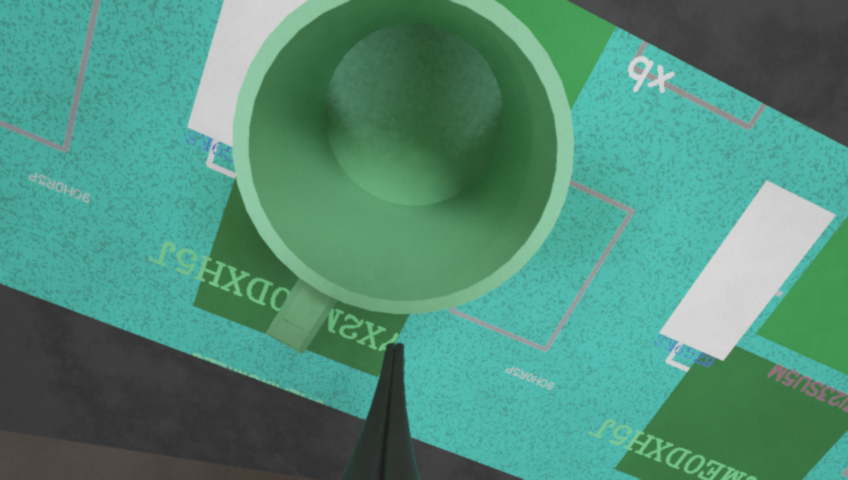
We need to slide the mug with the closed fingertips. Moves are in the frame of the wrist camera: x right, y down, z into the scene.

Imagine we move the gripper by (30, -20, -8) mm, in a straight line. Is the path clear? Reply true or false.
true

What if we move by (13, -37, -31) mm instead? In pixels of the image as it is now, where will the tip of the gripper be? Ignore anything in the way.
(440, 225)

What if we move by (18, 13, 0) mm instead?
(455, 392)

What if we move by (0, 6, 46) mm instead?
(403, 339)

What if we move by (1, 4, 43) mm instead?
(403, 336)

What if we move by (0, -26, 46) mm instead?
(402, 257)

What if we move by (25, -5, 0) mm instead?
(479, 332)

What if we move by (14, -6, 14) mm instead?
(439, 322)

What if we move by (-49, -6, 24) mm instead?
(261, 317)
